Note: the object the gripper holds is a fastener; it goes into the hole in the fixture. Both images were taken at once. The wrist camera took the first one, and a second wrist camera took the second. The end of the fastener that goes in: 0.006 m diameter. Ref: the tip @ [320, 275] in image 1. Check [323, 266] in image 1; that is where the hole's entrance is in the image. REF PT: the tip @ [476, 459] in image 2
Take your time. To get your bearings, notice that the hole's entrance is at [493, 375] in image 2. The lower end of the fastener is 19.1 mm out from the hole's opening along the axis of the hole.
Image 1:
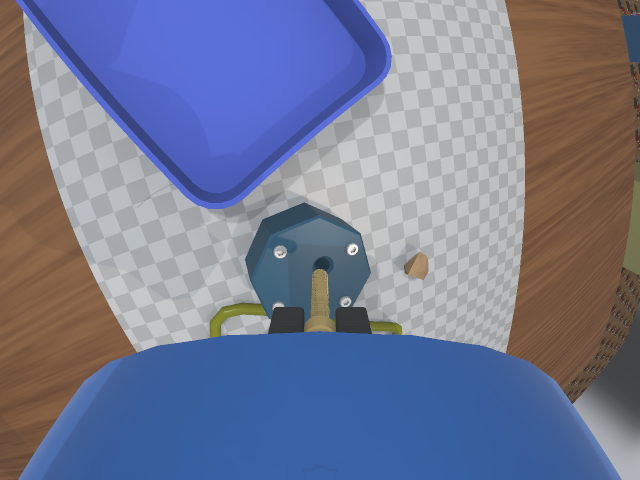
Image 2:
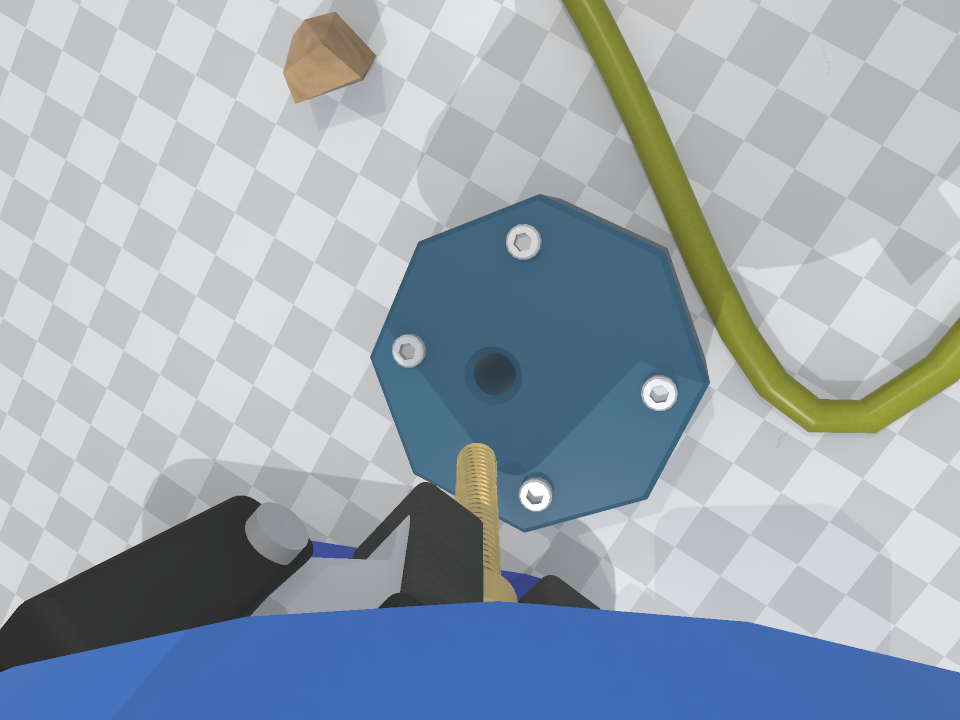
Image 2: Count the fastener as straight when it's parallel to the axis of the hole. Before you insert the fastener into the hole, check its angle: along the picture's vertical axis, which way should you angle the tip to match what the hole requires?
Down

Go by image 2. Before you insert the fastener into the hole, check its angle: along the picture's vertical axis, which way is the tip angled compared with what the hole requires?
Up

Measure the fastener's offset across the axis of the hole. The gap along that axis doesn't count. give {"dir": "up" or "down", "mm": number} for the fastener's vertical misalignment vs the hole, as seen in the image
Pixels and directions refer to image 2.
{"dir": "down", "mm": 9.3}

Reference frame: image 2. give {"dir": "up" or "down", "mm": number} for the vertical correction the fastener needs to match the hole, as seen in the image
{"dir": "up", "mm": 9.3}

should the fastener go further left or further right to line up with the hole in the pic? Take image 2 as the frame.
further left

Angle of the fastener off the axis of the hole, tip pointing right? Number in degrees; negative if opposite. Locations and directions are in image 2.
-13

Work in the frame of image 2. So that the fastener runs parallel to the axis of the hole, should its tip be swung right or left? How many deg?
right, 13°
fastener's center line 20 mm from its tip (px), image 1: [320, 303]
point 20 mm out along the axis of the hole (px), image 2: [463, 399]
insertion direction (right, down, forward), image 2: [0.24, -0.16, 0.96]
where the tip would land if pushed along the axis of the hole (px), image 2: [503, 429]
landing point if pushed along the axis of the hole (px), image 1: [306, 256]
